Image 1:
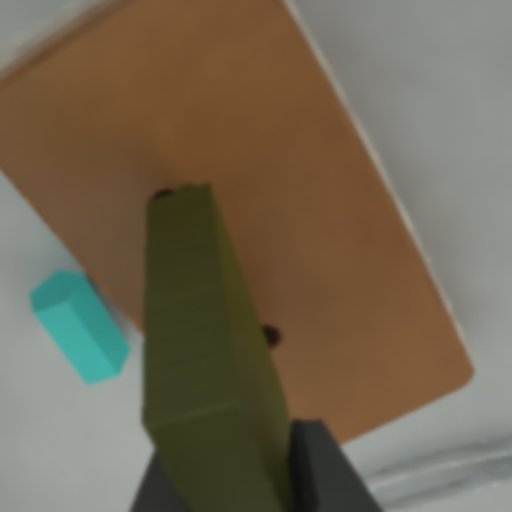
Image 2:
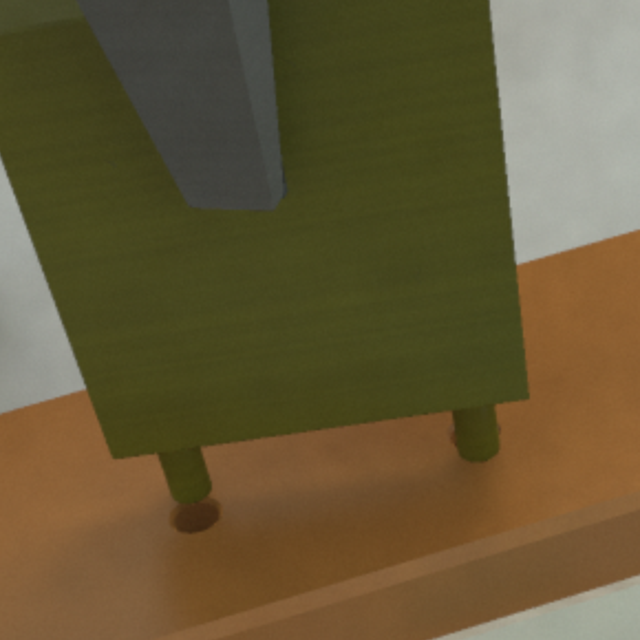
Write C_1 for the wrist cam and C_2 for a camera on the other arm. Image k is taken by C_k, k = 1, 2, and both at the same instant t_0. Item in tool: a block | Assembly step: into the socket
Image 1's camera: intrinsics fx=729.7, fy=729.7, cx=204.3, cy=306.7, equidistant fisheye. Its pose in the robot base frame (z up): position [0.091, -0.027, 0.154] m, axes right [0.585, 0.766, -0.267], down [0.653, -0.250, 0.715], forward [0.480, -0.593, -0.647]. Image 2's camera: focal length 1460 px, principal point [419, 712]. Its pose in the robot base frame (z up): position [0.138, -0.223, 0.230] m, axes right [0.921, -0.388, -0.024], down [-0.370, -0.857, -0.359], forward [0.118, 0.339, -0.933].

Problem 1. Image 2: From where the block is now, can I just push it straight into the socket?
No. Turn the block 14° counterclockwise, as seen from its back end. Then push it straight in.
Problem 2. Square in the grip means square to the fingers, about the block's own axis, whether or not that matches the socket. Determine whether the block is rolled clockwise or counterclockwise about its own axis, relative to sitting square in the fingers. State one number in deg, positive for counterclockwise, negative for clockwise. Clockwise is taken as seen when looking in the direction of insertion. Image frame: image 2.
18
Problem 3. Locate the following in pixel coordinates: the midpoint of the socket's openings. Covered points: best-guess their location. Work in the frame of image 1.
[219, 275]
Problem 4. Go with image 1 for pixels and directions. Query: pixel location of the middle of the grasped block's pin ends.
[219, 276]
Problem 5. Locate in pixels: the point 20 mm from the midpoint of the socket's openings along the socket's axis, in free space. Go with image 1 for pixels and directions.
[227, 332]
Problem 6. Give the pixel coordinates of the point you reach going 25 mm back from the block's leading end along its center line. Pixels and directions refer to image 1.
[228, 349]
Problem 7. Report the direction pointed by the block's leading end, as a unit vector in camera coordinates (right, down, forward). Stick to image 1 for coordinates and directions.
[-0.05, -0.59, 0.81]
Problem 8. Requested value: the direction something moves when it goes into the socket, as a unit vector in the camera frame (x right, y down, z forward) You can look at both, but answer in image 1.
[-0.05, -0.59, 0.81]
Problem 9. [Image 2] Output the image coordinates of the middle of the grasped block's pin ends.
[335, 472]
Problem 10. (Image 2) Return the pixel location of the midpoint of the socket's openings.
[335, 473]
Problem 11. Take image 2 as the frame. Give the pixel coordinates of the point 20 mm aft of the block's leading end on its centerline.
[308, 356]
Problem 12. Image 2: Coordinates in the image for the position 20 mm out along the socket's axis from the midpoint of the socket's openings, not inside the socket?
[308, 356]
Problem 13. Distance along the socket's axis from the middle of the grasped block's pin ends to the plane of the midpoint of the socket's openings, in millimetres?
0.2 mm
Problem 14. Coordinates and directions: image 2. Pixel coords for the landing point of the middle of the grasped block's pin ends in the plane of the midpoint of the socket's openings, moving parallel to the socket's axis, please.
[335, 473]
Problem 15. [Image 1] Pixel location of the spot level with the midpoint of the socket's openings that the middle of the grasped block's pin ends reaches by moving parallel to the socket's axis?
[219, 275]
